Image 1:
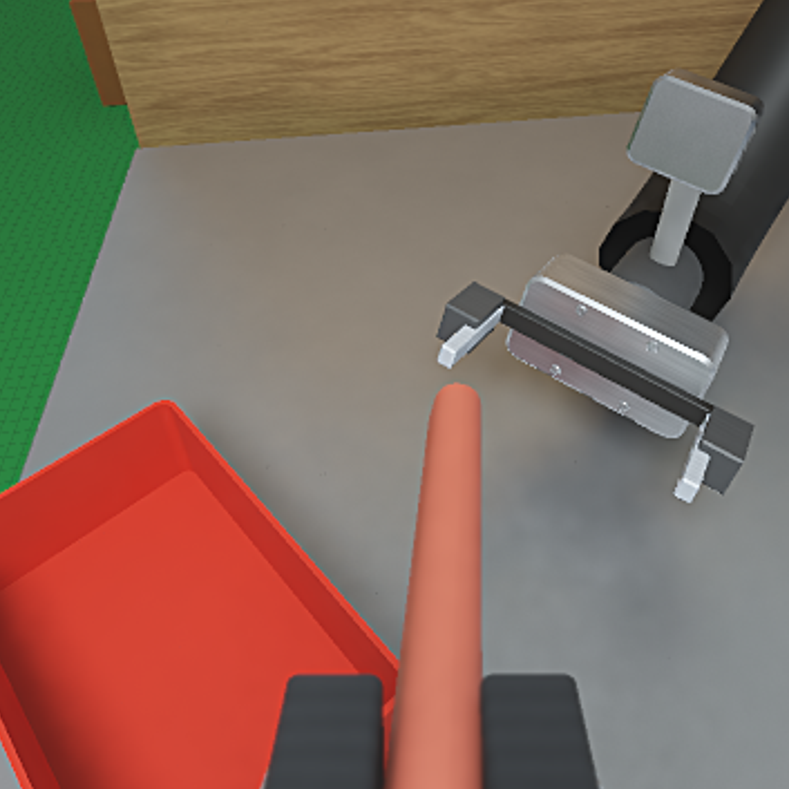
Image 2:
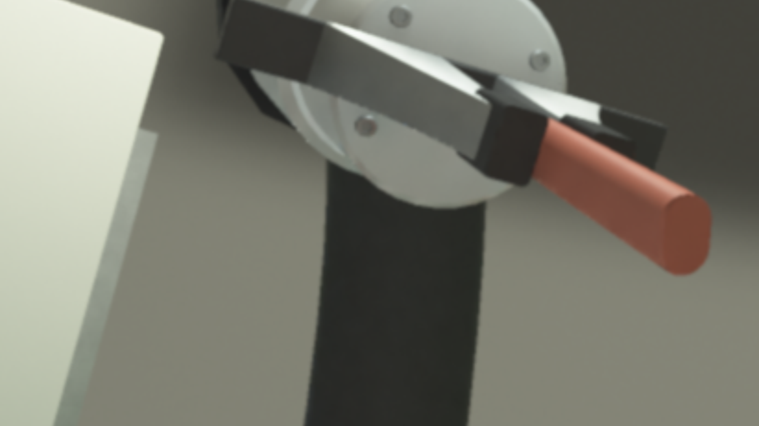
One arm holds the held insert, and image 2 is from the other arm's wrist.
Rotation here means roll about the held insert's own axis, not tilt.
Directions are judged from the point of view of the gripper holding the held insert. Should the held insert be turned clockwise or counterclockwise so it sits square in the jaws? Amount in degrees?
15° counterclockwise
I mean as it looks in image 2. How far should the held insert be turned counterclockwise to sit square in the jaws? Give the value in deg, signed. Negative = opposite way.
-15
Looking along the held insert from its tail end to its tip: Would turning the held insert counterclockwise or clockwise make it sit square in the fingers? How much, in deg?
15° counterclockwise
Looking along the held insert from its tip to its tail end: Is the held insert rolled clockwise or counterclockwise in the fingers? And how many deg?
15° counterclockwise
